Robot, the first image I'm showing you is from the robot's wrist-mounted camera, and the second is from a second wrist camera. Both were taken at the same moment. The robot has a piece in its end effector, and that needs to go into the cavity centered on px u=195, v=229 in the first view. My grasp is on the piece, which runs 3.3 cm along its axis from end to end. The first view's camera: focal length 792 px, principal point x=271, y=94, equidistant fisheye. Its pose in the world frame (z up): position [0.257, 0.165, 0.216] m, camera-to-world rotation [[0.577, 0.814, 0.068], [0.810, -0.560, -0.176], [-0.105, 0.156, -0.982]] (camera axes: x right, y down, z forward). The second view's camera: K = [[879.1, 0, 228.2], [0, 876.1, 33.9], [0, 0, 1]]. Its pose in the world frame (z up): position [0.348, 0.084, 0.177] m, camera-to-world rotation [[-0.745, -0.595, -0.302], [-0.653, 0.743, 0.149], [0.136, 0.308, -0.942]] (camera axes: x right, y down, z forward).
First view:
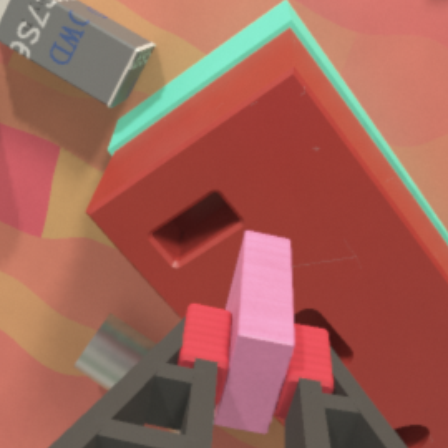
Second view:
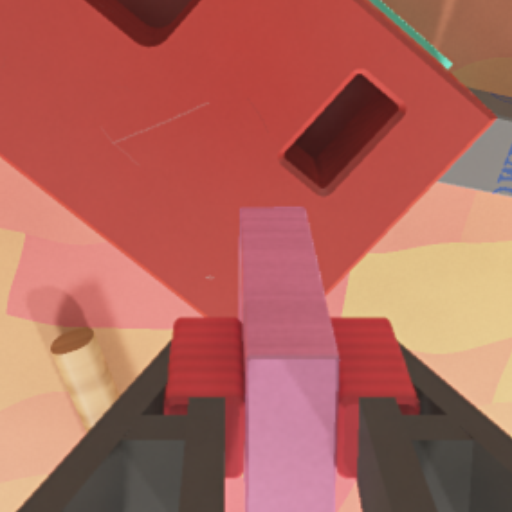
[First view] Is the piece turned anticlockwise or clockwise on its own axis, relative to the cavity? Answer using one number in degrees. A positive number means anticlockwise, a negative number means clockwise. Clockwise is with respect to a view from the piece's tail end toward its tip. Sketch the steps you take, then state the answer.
Across its tip, its midline runs from x=234, y=271 to x=279, y=280
Matched to the cavity, that would run from x=243, y=259 to x=270, y=291
So it's rolled about 41° anticlockwise
Final answer: +41

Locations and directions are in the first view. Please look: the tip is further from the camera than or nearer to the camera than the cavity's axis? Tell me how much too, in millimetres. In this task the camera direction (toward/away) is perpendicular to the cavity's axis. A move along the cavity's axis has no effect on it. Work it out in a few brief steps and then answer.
The first view: tip at x=257, y=276, cavity at x=195, y=229
The second view: tip at x=271, y=271, cavity at x=341, y=133
Let g be the gap along the axis, d the offset away from the first view's camera, and s the offset to the right in the first view
s ≈ 13.3 mm
In the first view it looks 6.2 mm out along the axis: 0.47 g + 0.88 d - 0.07 s = 6.2
In the second view it looks 12.9 mm out along the axis: 0.33 g - 0.91 d - 0.27 s = 12.9
Solving: g = 29.2 mm, d = -7.5 mm
Final answer: nearer, 7.5 mm

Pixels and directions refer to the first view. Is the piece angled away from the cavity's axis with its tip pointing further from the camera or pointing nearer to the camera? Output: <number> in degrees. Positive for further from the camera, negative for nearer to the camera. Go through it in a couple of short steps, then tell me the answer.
If it were straight, the piece would be seen about 31° from end-on
It's seen about 30° from end-on
Its tail end leans 31 - 30 = 1° nearer to the camera, so its tip points further from the camera
Final answer: +1

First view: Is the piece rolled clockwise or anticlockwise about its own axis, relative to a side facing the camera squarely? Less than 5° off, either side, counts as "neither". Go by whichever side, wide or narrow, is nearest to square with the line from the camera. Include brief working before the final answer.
Across its tip, its midline runs from x=234, y=271 to x=279, y=280
Square to the camera, that would run from x=234, y=275 to x=280, y=277
So it's rolled about 11° clockwise
Final answer: clockwise
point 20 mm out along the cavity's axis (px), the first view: x=186, y=275
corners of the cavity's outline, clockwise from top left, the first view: x=150, y=236, x=216, y=192, x=241, y=223, x=175, y=265
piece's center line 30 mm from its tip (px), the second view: x=288, y=422
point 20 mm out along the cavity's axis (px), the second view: x=360, y=178
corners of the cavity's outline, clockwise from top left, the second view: x=359, y=72, x=402, y=109, x=324, y=192, x=281, y=157
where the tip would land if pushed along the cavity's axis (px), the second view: x=262, y=186
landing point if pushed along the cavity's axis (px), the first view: x=259, y=206

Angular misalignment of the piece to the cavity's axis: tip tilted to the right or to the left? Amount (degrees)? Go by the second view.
0°
